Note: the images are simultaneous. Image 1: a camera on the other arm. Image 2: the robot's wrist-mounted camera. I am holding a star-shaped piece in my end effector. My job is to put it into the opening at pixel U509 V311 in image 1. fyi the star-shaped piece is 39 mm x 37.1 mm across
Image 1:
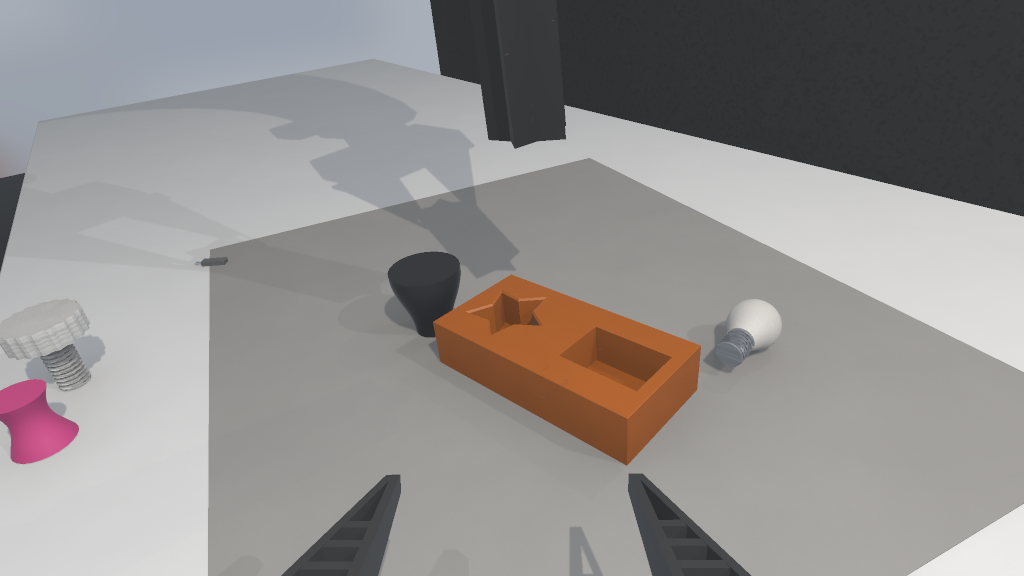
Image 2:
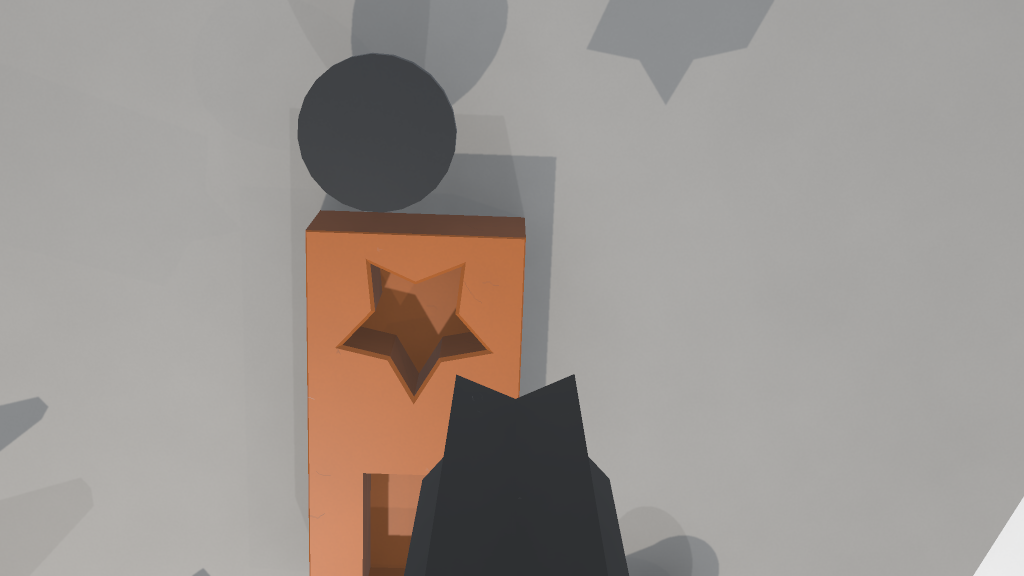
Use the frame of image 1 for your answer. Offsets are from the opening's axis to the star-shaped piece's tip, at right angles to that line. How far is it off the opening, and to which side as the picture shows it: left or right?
18.7 mm to the right

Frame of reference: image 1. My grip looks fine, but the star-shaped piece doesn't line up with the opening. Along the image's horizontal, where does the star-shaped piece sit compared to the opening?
To the right of it.

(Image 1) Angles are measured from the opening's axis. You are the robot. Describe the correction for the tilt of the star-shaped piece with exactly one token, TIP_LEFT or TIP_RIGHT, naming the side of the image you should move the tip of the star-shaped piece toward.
TIP_LEFT

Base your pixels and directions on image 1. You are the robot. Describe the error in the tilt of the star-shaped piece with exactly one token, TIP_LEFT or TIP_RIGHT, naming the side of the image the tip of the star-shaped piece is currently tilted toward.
TIP_RIGHT

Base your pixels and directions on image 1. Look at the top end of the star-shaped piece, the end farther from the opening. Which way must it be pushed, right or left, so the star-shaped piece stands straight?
Right

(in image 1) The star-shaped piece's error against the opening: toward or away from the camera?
Away
